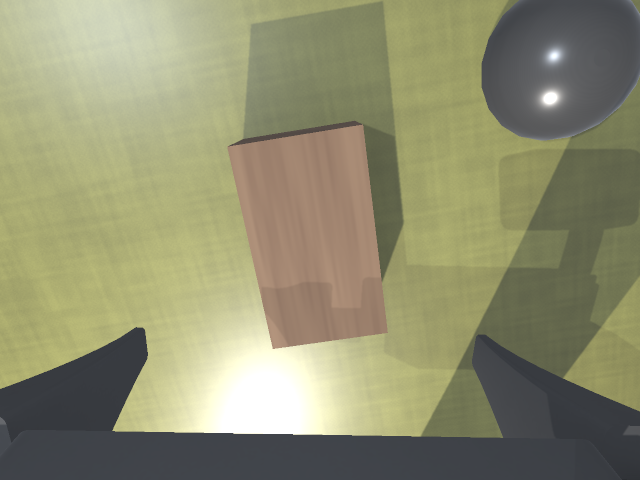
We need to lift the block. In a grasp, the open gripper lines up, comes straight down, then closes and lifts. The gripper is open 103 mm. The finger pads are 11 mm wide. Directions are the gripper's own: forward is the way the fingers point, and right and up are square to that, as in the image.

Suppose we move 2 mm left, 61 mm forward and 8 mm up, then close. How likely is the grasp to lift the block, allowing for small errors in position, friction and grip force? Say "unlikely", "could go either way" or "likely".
could go either way

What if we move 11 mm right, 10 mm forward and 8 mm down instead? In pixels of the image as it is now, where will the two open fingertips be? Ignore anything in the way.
[194, 345] and [491, 351]

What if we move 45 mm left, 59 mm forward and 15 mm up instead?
[92, 234] and [328, 239]

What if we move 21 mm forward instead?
[169, 309] and [452, 316]

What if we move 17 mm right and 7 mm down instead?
[201, 362] and [522, 368]
